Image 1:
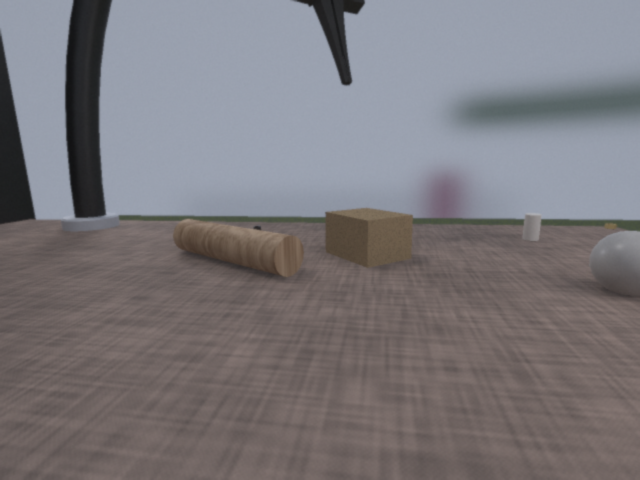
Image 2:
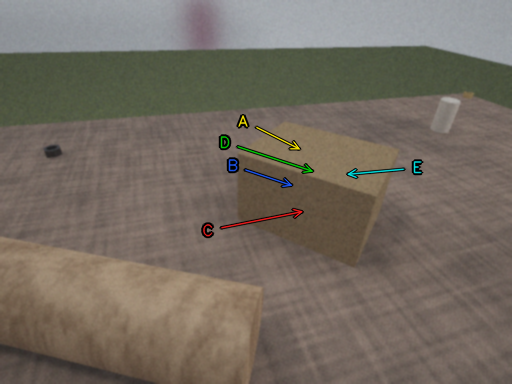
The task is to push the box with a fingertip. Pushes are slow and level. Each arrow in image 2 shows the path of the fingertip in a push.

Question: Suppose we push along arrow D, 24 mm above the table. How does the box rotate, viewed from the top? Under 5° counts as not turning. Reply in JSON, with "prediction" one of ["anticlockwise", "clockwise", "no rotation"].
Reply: {"prediction": "clockwise"}
